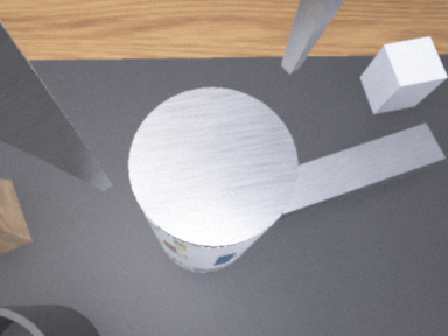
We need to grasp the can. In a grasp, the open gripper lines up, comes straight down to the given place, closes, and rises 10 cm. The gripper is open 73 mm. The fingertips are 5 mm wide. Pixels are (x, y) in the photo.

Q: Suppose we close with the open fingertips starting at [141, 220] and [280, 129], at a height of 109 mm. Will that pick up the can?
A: Yes
